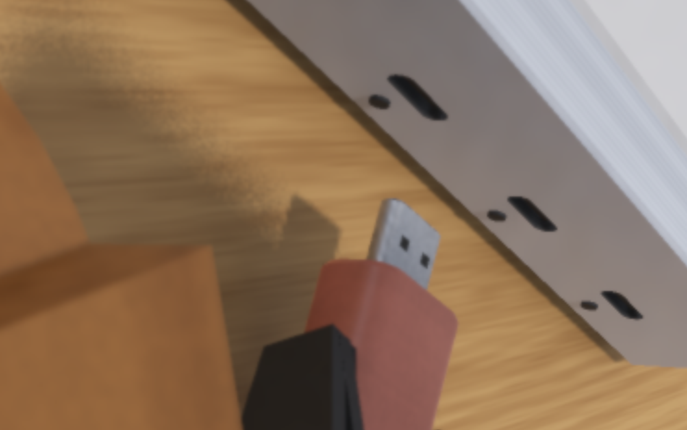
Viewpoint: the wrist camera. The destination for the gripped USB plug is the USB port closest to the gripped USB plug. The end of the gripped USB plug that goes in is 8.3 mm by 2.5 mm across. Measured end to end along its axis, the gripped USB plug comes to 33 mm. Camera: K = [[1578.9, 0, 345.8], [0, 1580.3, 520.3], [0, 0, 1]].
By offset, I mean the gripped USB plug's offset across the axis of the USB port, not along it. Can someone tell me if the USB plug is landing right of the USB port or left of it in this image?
It's landing right of it.
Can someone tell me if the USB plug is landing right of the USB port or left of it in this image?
It's landing right of it.
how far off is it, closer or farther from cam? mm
closer, 1 mm
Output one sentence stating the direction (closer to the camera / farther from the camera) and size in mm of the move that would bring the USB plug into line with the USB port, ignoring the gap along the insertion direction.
Move it 1 mm farther from the camera.
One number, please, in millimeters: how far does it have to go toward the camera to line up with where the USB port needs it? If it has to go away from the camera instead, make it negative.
-1 mm
